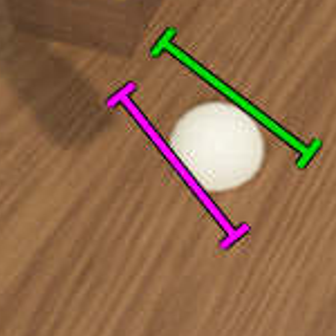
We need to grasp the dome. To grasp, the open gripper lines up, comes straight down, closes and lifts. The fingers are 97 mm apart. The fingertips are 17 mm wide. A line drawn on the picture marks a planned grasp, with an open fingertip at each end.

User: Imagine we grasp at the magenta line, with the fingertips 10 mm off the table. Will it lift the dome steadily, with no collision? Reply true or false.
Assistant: false
